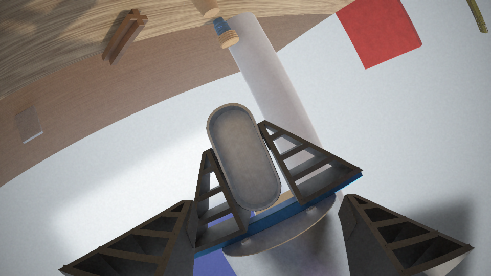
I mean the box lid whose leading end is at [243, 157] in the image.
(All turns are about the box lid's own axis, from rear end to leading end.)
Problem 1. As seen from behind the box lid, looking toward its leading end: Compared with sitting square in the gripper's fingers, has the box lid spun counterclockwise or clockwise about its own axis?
Counterclockwise
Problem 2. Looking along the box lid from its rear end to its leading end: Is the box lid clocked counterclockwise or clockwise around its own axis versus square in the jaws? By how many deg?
Counterclockwise, 4 degrees
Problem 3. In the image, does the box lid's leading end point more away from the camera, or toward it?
Toward
